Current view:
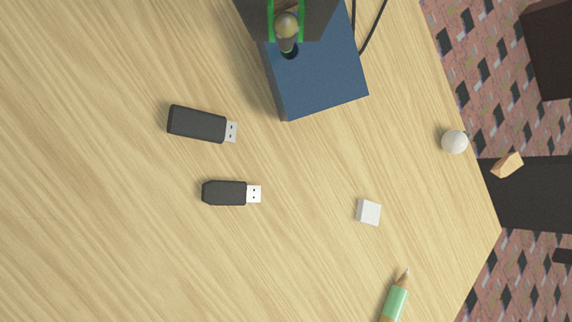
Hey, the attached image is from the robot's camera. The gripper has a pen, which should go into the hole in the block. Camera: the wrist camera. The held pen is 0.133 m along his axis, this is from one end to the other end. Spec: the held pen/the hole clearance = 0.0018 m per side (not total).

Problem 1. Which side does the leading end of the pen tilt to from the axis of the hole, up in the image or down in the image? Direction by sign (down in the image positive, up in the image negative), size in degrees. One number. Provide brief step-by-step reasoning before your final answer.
Leading end at [285, 45]
50 mm back along its center line: [285, 39]
If it were straight, that would be at [305, 27]
The difference has a component of 12.3 px down in the image
At about 2.08 px/mm, that's 12.3 / 2.08 = 5.9 mm
Its rear end leans asin(5.9 / 50) = 7° that way, so its leading end points up in the image
Answer: -7
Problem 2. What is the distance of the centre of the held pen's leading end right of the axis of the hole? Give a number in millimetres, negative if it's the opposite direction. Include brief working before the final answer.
Leading end at [285, 45], hole at [289, 49]
Gap along the axis ≈ 12.8 mm
Pushed straight in, it lands at [282, 48]
Its miss has a component of 7.1 px left
Scale that way ≈ 1.48 px/mm
Offset = 7.1 / 1.48 = 4.8 mm
Answer: -4.8
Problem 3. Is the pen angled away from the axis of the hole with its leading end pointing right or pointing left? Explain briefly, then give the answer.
Leading end at [285, 45]
50 mm back along its center line: [285, 39]
If it were straight, that would be at [305, 27]
The difference has a component of 18.9 px left
At about 1.96 px/mm, that's 18.9 / 1.96 = 9.6 mm
Its rear end leans asin(9.6 / 50) = 11° that way, so its leading end points right
Answer: right
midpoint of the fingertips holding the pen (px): [286, 36]
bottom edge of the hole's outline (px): [289, 59]
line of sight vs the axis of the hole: 15°
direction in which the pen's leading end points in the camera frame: [0.00, -0.25, 0.97]
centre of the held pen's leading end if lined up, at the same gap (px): [293, 46]
